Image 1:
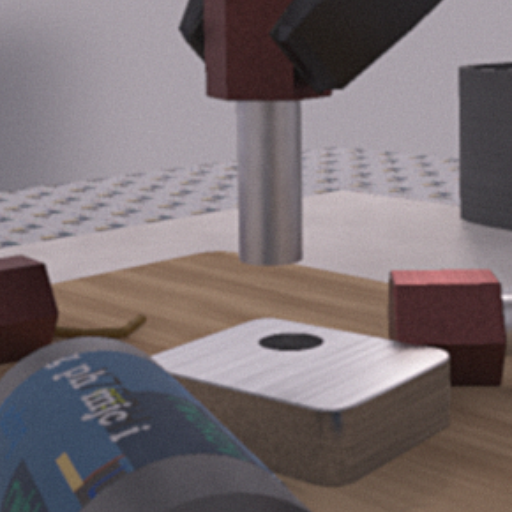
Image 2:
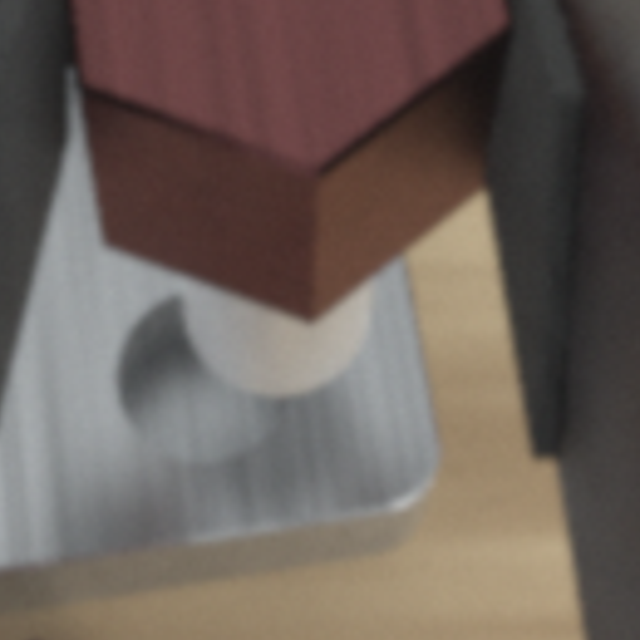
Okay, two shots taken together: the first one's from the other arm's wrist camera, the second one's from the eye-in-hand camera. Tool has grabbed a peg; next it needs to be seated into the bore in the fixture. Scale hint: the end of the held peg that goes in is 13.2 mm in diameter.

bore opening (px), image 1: x=291, y=341
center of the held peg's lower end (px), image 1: x=271, y=258
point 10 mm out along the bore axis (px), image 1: x=289, y=293
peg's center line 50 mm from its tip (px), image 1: x=267, y=12
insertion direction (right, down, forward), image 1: [0.02, 1.00, 0.09]
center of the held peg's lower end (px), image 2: x=277, y=303
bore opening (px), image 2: x=204, y=374
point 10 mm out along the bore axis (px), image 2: x=202, y=332
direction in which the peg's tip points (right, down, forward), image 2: [-0.03, 0.53, 0.85]
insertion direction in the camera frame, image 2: [-0.04, 0.53, 0.85]
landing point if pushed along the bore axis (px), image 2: x=274, y=374
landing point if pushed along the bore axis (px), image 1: x=273, y=336
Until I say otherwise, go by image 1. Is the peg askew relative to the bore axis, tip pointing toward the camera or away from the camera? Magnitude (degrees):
away, 0.6 degrees
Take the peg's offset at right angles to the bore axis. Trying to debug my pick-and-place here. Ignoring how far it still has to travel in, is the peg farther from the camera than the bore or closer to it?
Farther
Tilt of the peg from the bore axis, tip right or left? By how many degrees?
left, 0.5 degrees
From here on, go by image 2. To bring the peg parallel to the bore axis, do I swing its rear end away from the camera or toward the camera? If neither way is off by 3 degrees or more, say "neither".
neither
